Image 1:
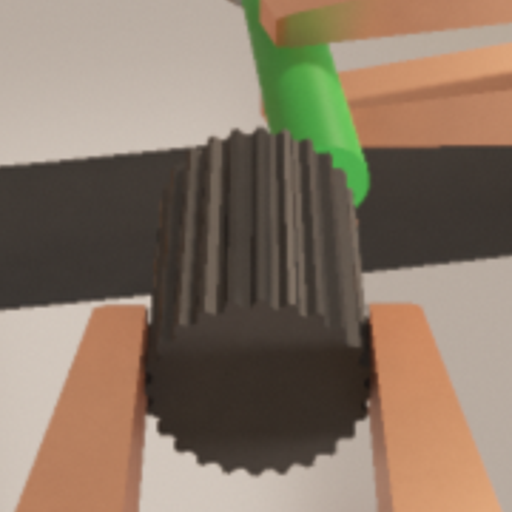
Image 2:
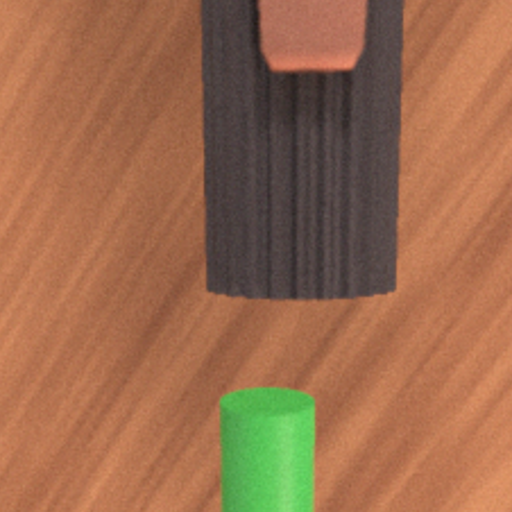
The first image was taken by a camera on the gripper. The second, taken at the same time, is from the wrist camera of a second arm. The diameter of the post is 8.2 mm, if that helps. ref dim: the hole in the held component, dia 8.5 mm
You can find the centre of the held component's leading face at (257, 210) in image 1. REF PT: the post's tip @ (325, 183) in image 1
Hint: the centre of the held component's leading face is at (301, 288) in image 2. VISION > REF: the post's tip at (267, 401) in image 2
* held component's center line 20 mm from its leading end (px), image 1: (258, 358)
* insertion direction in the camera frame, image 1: [-0.12, -0.53, 0.84]
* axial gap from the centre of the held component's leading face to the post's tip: 8.2 mm
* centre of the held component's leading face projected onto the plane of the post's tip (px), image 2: (300, 377)

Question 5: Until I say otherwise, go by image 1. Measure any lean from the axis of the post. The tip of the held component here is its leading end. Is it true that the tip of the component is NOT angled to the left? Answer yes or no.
yes

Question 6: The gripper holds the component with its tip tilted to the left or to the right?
The tip is tilted to the right.

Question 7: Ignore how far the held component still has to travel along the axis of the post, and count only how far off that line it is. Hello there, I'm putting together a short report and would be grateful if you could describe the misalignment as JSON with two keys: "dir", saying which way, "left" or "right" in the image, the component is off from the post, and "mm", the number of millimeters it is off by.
{"dir": "left", "mm": 6.4}

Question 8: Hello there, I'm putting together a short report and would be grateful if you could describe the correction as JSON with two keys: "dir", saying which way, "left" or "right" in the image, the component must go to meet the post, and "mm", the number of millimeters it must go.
{"dir": "right", "mm": 6.4}
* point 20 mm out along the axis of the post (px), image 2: (267, 160)
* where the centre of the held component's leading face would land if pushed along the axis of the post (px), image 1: (248, 160)
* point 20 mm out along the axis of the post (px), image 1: (358, 315)
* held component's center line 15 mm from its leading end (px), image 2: (301, 111)

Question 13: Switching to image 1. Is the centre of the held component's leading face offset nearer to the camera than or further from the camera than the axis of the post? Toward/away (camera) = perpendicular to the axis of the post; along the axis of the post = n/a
nearer

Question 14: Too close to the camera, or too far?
Too close.
